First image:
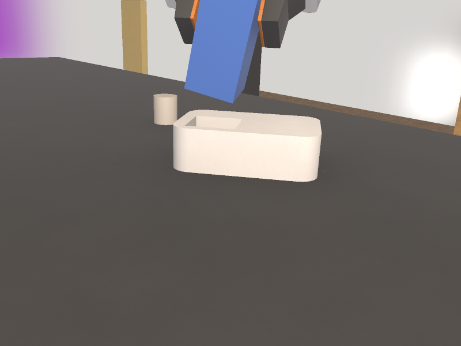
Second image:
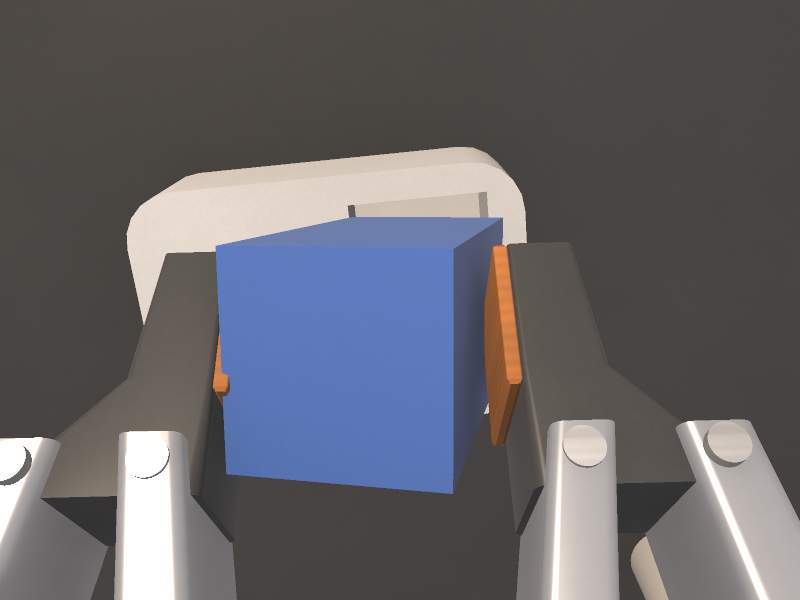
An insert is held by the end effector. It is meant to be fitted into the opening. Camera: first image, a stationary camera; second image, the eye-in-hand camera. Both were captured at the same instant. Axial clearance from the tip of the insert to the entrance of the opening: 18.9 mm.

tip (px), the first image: (215, 88)
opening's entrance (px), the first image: (214, 122)
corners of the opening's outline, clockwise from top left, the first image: (184, 125), (196, 115), (242, 118), (235, 129)
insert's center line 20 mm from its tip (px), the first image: (223, 53)
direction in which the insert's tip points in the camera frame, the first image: [-0.22, 0.84, 0.50]
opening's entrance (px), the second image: (423, 265)
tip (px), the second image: (426, 292)
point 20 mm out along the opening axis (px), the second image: (427, 296)
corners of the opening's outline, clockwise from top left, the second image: (347, 205), (486, 191), (495, 322), (363, 335)
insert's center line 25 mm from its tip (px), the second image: (394, 318)
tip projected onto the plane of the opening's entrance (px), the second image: (422, 264)
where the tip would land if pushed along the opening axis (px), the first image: (214, 122)

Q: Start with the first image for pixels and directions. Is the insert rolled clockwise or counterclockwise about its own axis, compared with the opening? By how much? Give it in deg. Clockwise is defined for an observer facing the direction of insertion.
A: 4° clockwise

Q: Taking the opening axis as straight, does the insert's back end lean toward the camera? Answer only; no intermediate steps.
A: yes

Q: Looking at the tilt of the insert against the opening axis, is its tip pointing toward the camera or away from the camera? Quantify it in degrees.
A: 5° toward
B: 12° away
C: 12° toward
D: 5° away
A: B

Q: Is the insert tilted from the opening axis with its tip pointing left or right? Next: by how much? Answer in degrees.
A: 10° left

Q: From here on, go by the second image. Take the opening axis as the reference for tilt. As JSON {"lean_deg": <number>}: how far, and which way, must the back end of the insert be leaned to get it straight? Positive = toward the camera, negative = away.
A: {"lean_deg": -10}

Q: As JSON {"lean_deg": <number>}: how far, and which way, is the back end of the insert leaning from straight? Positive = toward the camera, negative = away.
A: {"lean_deg": 10}
